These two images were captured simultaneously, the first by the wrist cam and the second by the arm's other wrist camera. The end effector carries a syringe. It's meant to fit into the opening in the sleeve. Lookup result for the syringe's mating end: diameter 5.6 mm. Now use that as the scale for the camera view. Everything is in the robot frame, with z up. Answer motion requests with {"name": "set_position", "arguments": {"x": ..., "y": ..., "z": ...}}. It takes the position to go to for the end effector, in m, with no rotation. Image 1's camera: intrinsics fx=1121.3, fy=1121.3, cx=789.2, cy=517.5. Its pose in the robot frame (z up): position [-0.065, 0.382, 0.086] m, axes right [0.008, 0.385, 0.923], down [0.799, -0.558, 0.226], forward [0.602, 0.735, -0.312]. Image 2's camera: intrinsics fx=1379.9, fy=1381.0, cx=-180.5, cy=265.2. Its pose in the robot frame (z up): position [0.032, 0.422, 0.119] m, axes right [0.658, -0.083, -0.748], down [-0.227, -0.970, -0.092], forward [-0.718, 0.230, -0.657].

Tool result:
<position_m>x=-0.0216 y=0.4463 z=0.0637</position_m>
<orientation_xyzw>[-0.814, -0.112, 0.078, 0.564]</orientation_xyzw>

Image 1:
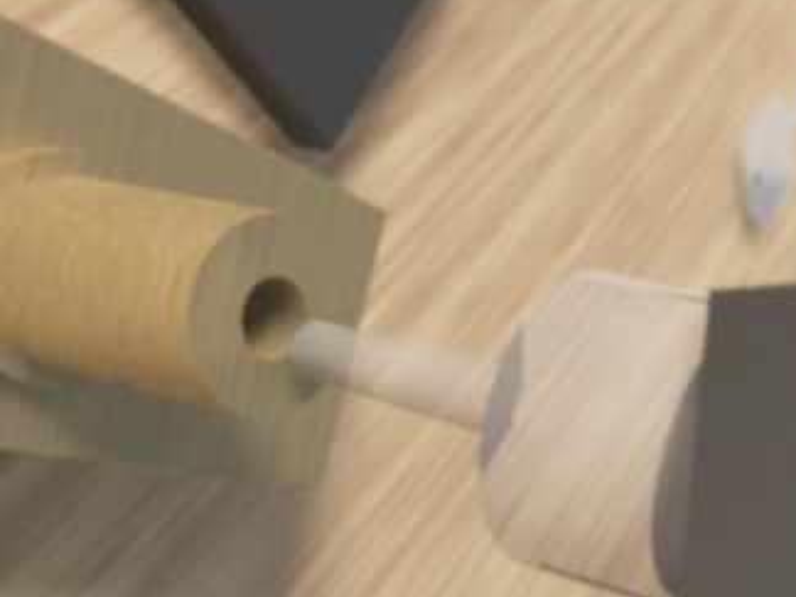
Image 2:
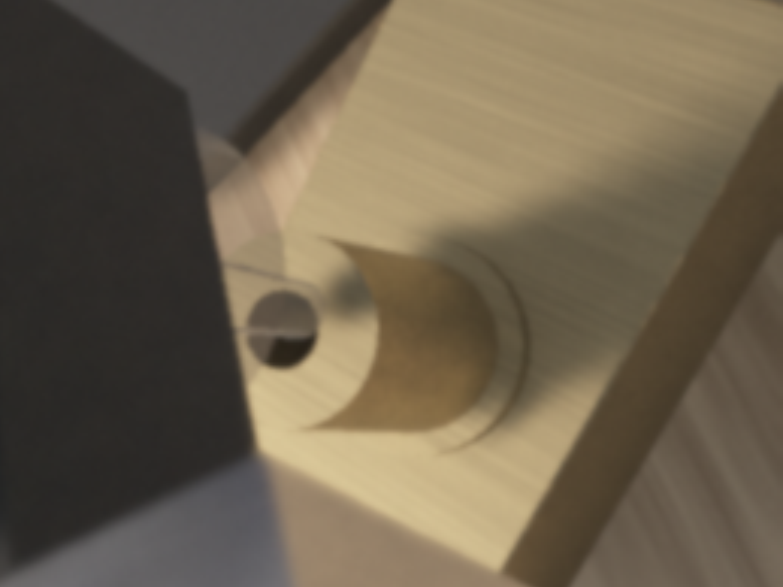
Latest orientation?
[-0.814, -0.112, 0.078, 0.564]

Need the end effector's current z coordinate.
0.0637 m

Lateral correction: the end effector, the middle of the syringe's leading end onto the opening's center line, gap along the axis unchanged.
{"name": "set_position", "arguments": {"x": -0.0244, "y": 0.4453, "z": 0.0637}}
